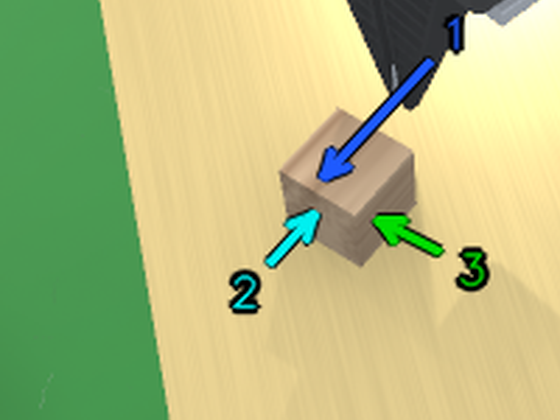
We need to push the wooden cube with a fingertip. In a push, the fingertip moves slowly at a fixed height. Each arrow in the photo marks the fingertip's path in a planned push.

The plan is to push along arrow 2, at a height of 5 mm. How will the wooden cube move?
It slides, and turns clockwise by about 15° (seen from above).
